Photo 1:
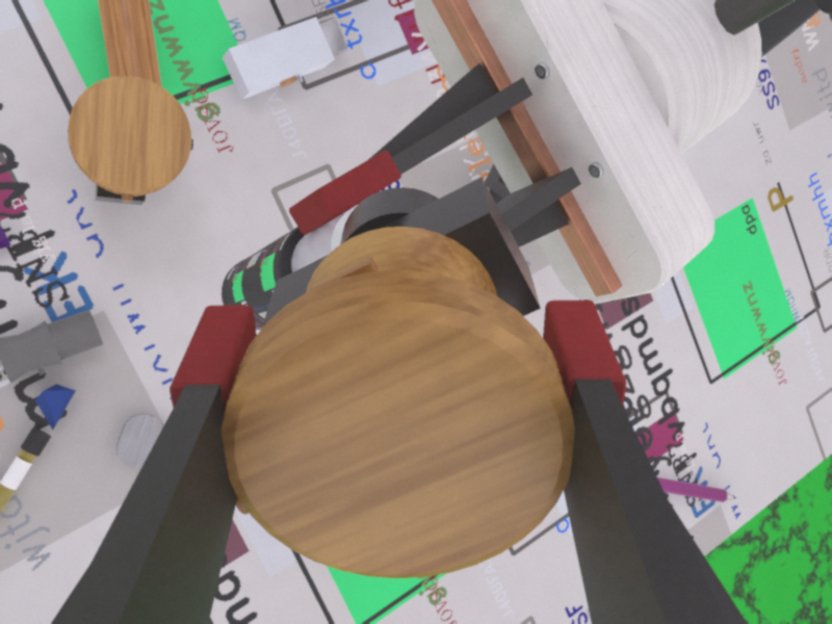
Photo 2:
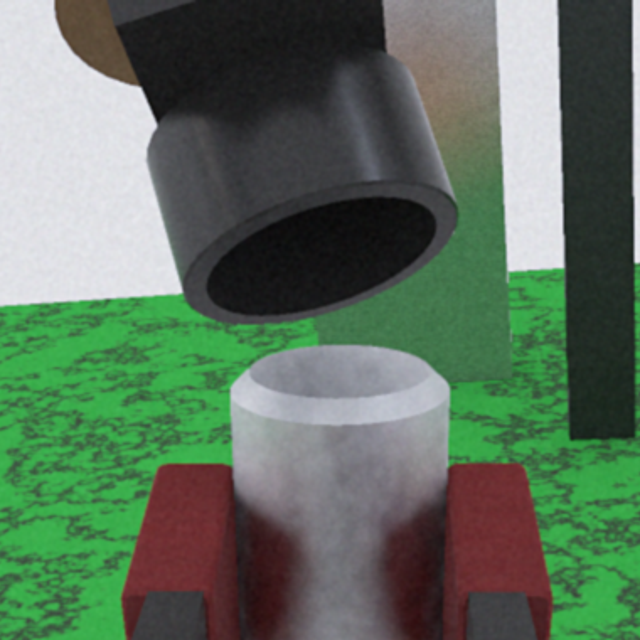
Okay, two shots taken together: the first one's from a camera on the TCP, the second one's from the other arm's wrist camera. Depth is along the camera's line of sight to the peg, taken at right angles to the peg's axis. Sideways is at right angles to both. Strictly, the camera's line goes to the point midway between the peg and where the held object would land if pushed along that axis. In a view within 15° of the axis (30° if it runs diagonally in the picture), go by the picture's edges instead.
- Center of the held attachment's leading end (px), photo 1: (402, 244)
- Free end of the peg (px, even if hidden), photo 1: (377, 247)
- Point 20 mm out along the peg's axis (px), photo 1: (408, 235)
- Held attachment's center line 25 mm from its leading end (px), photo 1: (401, 295)
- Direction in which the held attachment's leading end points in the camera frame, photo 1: [0.00, -0.49, 0.87]
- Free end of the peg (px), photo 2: (339, 370)
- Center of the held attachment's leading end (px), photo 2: (322, 260)
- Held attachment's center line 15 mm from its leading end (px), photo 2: (281, 131)
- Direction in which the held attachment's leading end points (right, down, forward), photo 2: [0.27, 0.93, -0.24]
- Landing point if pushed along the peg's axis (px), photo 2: (323, 373)
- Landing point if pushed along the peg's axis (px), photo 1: (384, 250)
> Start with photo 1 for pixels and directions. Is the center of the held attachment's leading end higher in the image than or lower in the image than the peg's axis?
Lower
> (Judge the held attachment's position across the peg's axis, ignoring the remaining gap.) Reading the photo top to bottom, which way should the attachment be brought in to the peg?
Toward the top
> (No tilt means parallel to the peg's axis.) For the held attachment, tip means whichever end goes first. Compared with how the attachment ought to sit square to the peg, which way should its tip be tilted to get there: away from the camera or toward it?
Toward it
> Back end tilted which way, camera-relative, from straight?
Toward the camera.
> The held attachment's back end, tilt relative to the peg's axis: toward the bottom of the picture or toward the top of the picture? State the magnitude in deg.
23 degrees down
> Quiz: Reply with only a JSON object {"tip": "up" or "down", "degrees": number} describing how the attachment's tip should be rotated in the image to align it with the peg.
{"tip": "down", "degrees": 23}
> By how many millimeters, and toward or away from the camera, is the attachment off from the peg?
1.4 mm away from the camera.
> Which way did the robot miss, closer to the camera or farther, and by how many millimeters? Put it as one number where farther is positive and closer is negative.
+1.4 mm
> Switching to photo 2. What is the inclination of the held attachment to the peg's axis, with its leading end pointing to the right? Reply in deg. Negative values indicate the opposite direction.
16
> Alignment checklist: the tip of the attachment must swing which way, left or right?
left
